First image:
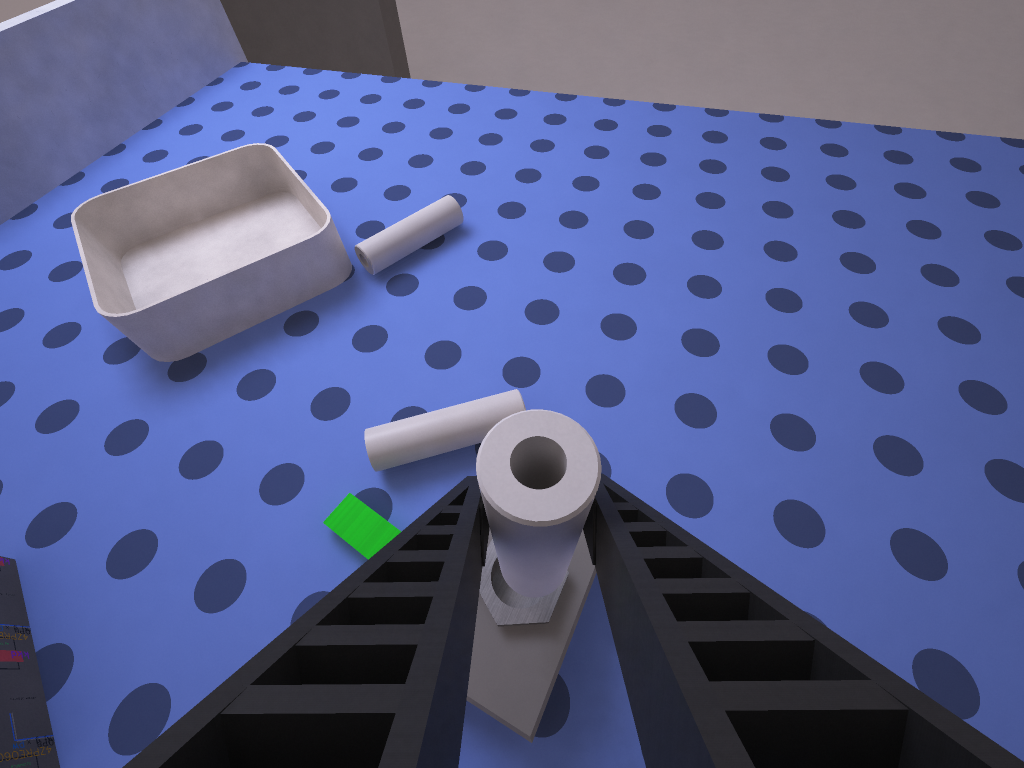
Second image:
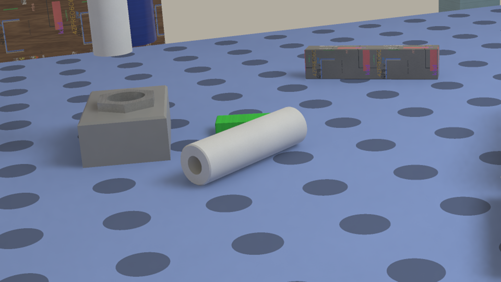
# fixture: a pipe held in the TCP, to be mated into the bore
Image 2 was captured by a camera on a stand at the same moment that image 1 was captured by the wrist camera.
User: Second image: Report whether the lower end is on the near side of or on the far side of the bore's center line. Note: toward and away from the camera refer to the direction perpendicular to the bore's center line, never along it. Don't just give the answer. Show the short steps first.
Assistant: Lower end at [113, 52], bore at [125, 96]
Gap along the axis ≈ 31.3 mm
Pushed straight in, it lands at [118, 98]
Its miss has a component of 0.7 px to the near side
Scale that way ≈ 0.36 px/mm
Offset = 0.7 / 0.36 = 1.9 mm
Final answer: near side
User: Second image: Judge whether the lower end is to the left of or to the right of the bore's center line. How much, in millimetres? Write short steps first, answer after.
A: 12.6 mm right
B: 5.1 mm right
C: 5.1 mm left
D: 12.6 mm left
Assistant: Lower end at [113, 52], bore at [125, 96]
Gap along the axis ≈ 31.3 mm
Pushed straight in, it lands at [118, 98]
Its miss has a component of 7.6 px left
Scale that way ≈ 1.49 px/mm
Offset = 7.6 / 1.49 = 5.1 mm
Final answer: C
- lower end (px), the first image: [533, 560]
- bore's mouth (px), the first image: [520, 575]
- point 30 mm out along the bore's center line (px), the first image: [519, 560]
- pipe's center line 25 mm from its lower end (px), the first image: [534, 543]
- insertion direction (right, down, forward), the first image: [0.03, 0.56, 0.83]
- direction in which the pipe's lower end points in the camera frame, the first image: [0.03, 0.56, 0.83]
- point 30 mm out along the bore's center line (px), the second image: [120, 53]
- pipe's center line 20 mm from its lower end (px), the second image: [109, 22]
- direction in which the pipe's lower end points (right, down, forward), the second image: [0.06, 0.95, 0.30]
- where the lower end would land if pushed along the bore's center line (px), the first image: [532, 576]
